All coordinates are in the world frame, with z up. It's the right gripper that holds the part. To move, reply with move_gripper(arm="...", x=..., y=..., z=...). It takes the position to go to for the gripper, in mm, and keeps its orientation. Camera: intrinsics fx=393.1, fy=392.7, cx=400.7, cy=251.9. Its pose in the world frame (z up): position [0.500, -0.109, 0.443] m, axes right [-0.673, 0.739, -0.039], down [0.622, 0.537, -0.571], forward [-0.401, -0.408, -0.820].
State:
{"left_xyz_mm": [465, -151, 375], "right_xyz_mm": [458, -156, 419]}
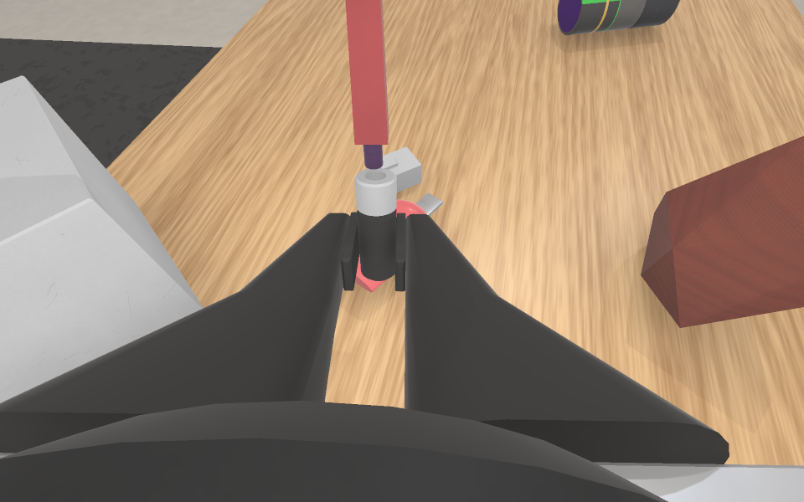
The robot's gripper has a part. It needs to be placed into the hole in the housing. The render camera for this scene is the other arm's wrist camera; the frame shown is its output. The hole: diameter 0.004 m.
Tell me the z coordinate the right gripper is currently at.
419 mm

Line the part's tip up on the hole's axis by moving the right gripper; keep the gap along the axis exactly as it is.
move_gripper(arm="right", x=459, y=-155, z=419)

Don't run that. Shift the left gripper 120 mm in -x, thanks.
move_gripper(arm="left", x=345, y=-151, z=375)
